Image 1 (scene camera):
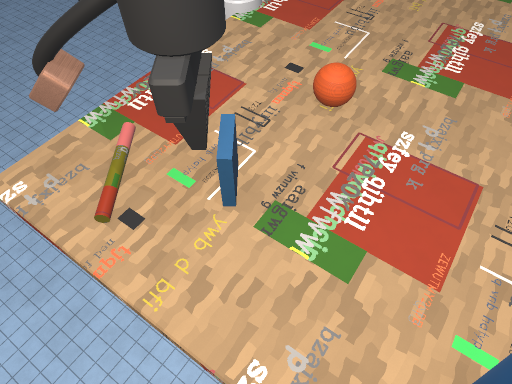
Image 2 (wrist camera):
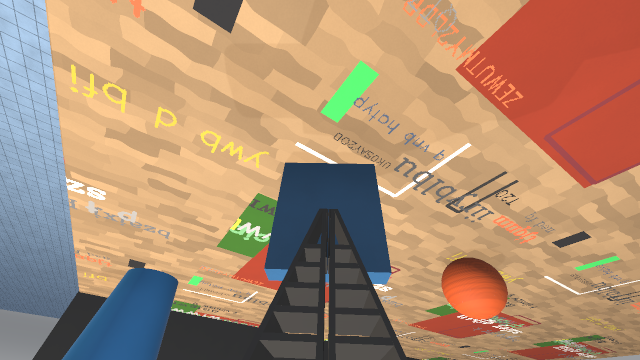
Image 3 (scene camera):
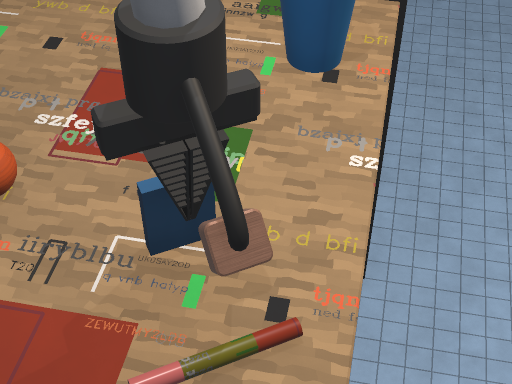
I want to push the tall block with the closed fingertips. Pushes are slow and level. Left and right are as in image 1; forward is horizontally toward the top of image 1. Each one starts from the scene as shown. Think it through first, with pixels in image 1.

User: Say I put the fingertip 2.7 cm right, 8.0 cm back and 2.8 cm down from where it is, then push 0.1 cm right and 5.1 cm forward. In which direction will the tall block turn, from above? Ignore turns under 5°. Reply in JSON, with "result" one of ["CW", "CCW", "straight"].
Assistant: Center of mass: (228, 161)
Path: (224, 228) to (227, 185)
The line of the push goes through the center of mass.
That leaves almost no lever to turn it.
Answer: {"result": "straight"}

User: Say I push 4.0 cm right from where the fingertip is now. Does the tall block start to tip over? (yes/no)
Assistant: Center of mass: (228, 161)
Path: (199, 147) to (238, 147)
The push is 6.1 cm up, and the edge of the base is 0.7 cm past the center of mass.
Tipping takes table friction over about 0.1, and most tables have more.
Answer: yes

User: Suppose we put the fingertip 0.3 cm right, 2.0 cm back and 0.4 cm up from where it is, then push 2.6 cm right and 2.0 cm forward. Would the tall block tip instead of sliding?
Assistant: Center of mass: (228, 161)
Path: (200, 158) to (227, 143)
The push is 6.5 cm up, and the edge of the base is 0.9 cm past the center of mass.
Tipping takes table friction over about 0.1, and most tables have more.
Answer: Yes.
